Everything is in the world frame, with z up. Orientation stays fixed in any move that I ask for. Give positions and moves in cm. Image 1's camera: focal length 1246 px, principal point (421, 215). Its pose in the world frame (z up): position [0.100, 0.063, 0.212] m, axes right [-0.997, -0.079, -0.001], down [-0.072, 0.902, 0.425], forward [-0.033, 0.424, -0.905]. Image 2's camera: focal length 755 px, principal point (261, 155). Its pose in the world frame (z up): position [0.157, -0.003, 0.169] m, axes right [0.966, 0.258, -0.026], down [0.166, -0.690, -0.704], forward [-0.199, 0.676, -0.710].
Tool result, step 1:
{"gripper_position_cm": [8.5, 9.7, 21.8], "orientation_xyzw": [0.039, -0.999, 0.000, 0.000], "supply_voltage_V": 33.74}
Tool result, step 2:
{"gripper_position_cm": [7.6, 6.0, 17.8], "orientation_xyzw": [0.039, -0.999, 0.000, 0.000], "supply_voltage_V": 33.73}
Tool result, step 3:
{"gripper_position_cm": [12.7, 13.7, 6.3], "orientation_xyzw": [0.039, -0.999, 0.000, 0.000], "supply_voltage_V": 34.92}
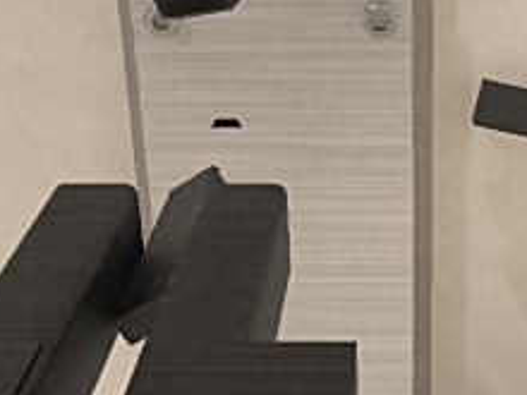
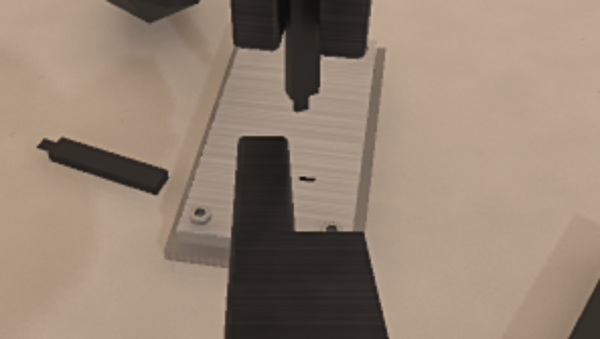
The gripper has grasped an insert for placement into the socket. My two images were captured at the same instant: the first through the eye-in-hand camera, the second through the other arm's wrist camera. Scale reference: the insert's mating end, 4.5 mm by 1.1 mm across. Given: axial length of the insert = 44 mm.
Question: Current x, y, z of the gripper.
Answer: [12.7, 13.7, 6.3]
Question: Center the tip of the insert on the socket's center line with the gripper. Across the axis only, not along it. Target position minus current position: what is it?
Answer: [0.1, 0.3, 0.0]
